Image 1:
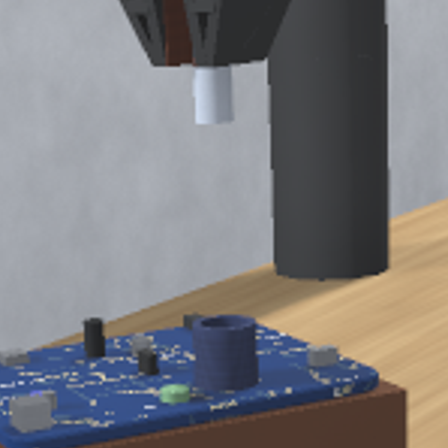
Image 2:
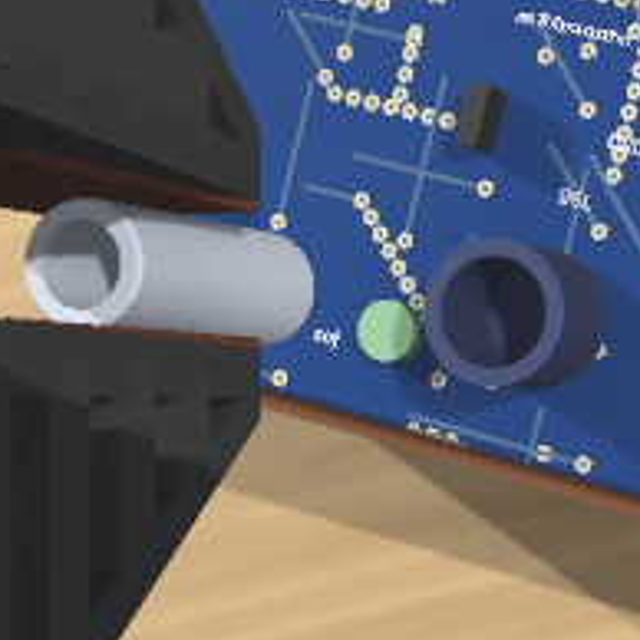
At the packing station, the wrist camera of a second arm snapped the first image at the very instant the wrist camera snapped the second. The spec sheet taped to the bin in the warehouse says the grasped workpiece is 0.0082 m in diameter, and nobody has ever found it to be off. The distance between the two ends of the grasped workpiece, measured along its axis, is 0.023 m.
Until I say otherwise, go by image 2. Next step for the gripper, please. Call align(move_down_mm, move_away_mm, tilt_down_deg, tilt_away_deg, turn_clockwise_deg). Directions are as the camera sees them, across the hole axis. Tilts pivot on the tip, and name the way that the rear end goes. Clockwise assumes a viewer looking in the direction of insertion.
align(-0.6, -0.9, 0, 0, 0)

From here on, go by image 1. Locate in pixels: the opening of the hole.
(224, 322)

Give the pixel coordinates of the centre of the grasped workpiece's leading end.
(214, 121)

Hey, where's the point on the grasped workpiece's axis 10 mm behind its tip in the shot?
(212, 74)

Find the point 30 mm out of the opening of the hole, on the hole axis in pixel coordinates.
(219, 187)

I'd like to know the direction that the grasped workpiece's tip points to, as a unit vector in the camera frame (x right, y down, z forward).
[0.07, 0.96, 0.27]

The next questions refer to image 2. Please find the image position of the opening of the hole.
(492, 312)

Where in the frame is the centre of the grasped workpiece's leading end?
(262, 288)

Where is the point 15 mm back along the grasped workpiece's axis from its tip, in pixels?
(150, 273)

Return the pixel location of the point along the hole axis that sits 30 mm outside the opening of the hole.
(359, 293)

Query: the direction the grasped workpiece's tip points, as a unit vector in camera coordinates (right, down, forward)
[0.25, -0.01, 0.97]

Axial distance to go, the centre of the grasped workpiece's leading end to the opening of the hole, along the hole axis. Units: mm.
44 mm

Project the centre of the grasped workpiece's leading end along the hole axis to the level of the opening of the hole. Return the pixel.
(482, 317)

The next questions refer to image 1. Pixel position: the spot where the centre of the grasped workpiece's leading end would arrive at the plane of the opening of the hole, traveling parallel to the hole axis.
(222, 323)
